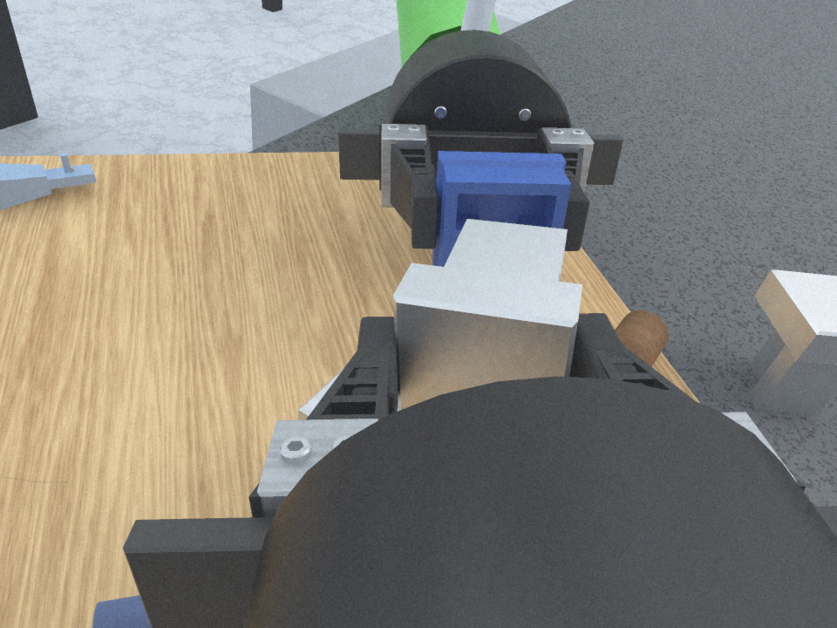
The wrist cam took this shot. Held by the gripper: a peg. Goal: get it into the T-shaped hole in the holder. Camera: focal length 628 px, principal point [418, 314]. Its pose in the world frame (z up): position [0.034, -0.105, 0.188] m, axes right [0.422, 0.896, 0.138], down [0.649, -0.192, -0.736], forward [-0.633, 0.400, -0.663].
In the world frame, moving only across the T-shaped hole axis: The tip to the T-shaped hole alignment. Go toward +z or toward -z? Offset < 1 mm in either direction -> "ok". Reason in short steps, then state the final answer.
Move to the right ≈ -0.7 mm, along [0.32, 0.84, 0.44]
Move further from the camera ≈ 6.1 mm, along [0.29, 0.36, -0.89]
z: -0.7 × 0.44 + 6.1 × -0.89 = -5.7 mm
=> -z
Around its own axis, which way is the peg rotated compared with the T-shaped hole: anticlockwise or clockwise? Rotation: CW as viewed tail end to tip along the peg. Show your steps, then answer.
Across its tip, its midline runs from [465, 261] to [561, 273]
Matched to the T-shaped hole, that would run from [466, 259] to [561, 275]
So it's rolled about 3° anticlockwise
=> Anticlockwise
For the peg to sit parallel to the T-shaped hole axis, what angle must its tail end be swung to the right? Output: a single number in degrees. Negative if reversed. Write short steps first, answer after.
Tip at [512, 267]
50 mm back along its center line: [478, 379]
If it were straight, that would be at [547, 385]
The difference has a component of 64.3 px to the left
At about 4.58 px/mm, that's 64.3 / 4.58 = 14.0 mm
Its tail end leans asin(14.0 / 50) = 16° that way, so its tip points to the right
=> 16
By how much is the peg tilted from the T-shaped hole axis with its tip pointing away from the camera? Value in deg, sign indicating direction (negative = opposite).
6
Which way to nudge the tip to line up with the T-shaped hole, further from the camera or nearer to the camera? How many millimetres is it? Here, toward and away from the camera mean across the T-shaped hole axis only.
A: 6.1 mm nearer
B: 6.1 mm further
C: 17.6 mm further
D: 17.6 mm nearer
B
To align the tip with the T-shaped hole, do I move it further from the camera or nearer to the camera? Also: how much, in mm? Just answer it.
Further, 6.1 mm
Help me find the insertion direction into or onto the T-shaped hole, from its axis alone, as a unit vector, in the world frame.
[-0.90, 0.41, -0.12]
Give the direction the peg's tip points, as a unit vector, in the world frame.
[-0.74, 0.66, -0.08]
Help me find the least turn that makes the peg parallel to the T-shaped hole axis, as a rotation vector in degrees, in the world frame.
[-3, -1, 17]
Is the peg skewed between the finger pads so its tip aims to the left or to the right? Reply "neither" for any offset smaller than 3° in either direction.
Right
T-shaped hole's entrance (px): [502, 238]
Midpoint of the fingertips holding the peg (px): [482, 349]
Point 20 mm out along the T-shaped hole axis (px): [511, 270]
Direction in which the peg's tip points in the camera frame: [0.27, -0.55, 0.79]
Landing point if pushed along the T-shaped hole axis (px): [499, 222]
